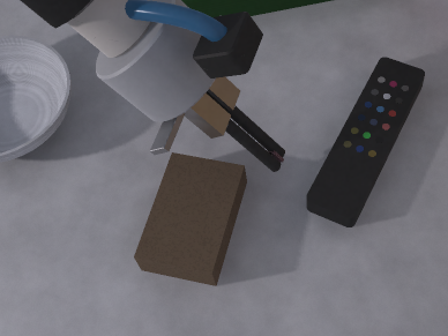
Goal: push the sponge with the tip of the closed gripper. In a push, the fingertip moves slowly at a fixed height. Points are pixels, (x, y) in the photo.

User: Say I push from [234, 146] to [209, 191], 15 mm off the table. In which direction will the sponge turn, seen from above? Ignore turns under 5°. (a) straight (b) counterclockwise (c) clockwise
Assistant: a
